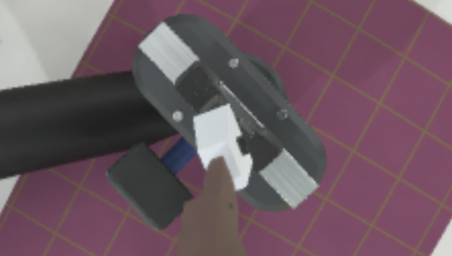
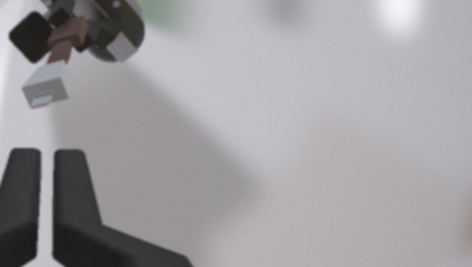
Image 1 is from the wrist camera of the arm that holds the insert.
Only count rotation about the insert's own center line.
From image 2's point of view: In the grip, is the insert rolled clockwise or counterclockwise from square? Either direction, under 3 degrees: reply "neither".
Clockwise
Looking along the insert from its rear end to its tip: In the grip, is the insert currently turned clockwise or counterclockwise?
Counterclockwise
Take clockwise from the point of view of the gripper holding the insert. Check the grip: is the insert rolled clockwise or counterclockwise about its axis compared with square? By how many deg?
Counterclockwise, 23.2 degrees
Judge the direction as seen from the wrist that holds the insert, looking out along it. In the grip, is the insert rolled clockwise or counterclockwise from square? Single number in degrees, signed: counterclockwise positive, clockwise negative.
23.2
